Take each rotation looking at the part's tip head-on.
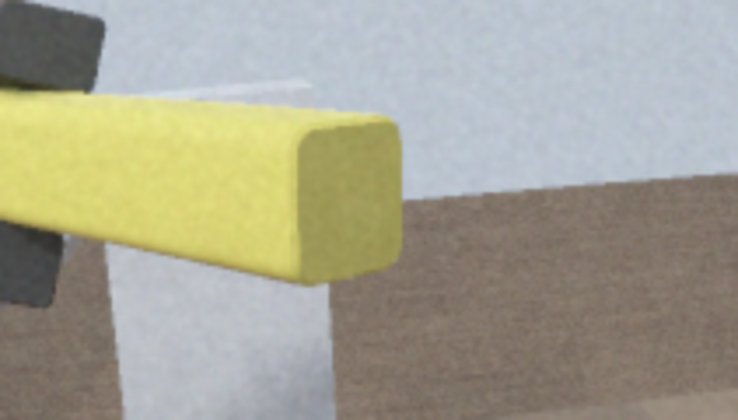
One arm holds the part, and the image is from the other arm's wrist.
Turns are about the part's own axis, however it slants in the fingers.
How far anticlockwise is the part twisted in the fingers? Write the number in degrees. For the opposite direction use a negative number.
17
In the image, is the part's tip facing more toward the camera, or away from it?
Toward
